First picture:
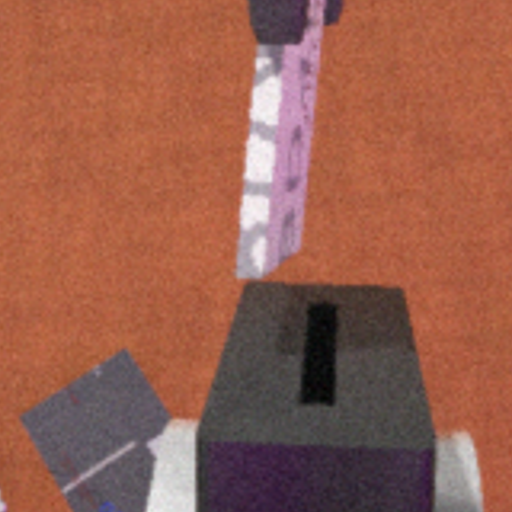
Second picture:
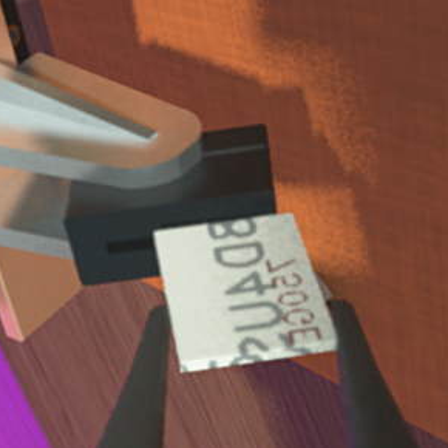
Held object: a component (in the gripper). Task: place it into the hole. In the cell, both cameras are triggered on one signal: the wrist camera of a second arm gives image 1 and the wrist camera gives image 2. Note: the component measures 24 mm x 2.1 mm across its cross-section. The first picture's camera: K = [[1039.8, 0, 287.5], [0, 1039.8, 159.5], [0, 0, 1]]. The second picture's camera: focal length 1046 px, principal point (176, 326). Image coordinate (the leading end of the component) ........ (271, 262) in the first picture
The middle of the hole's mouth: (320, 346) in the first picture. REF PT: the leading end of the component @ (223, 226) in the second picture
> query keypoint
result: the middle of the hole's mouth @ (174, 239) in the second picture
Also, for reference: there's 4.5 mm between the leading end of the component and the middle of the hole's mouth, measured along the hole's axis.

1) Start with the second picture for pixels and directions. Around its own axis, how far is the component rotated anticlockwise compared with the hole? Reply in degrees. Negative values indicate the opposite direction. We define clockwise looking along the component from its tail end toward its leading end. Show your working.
Across its leading end, its midline runs from (154, 235) to (291, 216)
Matched to the hole, that would run from (155, 241) to (291, 211)
So it's rolled about 6° clockwise
So: -6
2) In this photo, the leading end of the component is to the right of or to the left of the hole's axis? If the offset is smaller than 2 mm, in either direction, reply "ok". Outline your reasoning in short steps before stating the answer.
Leading end at (223, 226), hole at (174, 239)
Gap along the axis ≈ 4.5 mm
Pushed straight in, it lands at (222, 211)
Its miss has a component of 48.7 px to the right
Scale that way ≈ 5.64 px/mm
Offset = 48.7 / 5.64 = 8.6 mm
So: right
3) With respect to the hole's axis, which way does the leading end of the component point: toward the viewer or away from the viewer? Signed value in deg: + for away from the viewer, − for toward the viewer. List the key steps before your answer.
Leading end at (223, 226)
30 mm back along its center line: (257, 347)
If it were straight, that would be at (229, 341)
The difference has a component of 7.9 px away from the viewer
At about 4.94 px/mm, that's 7.9 / 4.94 = 1.6 mm
Its tail end leans asin(1.6 / 30) = 3° that way, so its leading end points toward the viewer
So: -3
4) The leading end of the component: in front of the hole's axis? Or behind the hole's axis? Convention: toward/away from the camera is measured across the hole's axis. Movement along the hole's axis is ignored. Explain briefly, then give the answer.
The second picture: leading end at (223, 226), hole at (174, 239)
The first picture: leading end at (271, 262), hole at (320, 346)
Let g be the gap along the axis, d the offset away from the second picture's camera, and s the offset to the right in the second picture
s ≈ 8.6 mm
In the second picture it looks -2.4 mm out along the axis: 0.59 g + 0.81 d - 0.03 s = -2.4
In the first picture it looks 7.3 mm out along the axis: 0.94 g - 0.05 d + 0.33 s = 7.3
Solving: g = 4.4 mm, d = -5.9 mm
So: in front
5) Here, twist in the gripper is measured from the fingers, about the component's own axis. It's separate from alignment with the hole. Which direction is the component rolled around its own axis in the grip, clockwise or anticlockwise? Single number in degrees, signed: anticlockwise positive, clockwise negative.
0
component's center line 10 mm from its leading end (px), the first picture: (282, 152)
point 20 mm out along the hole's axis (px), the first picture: (327, 103)
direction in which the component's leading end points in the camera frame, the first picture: [-0.10, 0.99, 0.03]
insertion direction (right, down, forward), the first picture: [-0.02, 0.99, 0.16]
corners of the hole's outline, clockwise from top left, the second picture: (105, 242), (241, 224), (243, 236), (108, 254)
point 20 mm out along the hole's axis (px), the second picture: (173, 311)
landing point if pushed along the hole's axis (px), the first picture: (270, 310)
